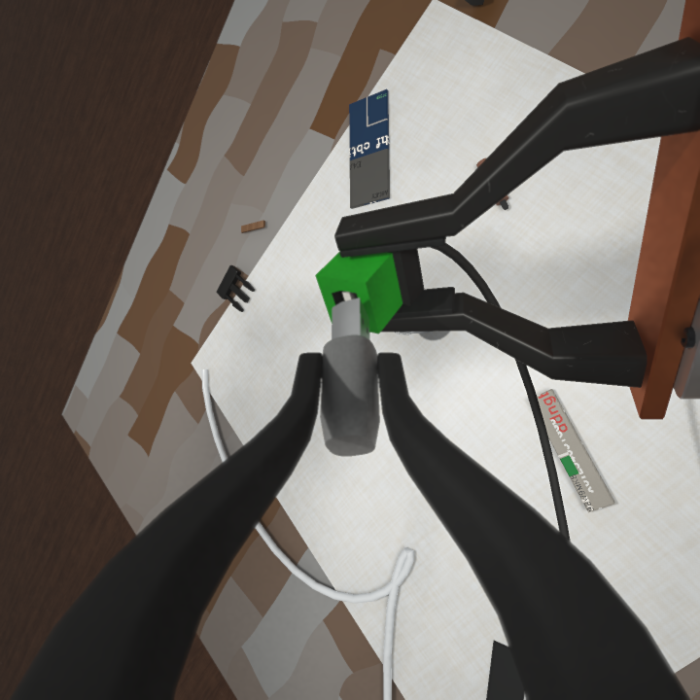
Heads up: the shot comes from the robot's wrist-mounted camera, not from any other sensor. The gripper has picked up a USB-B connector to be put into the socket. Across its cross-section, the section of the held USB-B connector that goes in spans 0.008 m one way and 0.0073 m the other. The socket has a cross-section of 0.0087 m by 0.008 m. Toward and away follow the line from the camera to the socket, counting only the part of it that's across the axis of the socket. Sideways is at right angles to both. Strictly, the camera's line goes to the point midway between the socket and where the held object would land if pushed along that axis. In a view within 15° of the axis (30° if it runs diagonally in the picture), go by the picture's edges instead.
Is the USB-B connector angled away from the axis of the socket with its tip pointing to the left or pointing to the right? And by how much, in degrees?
left, 29°
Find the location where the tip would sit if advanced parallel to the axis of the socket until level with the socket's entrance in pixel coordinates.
[355, 304]
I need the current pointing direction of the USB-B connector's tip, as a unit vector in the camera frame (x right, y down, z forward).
[0.00, -0.80, 0.60]
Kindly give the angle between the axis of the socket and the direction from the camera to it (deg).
53°
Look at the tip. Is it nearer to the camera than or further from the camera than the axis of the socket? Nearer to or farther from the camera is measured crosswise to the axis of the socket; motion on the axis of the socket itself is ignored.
nearer
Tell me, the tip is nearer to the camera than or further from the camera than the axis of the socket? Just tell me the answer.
nearer
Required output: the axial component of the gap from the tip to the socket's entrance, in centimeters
0.26 cm
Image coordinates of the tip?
[350, 310]
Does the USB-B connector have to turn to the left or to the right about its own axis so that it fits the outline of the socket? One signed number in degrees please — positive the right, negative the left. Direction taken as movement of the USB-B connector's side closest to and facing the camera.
1
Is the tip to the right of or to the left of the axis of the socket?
right
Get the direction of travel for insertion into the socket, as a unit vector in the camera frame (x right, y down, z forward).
[0.53, -0.65, 0.55]
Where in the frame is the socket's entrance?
[347, 305]
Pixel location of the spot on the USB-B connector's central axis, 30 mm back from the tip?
[350, 420]
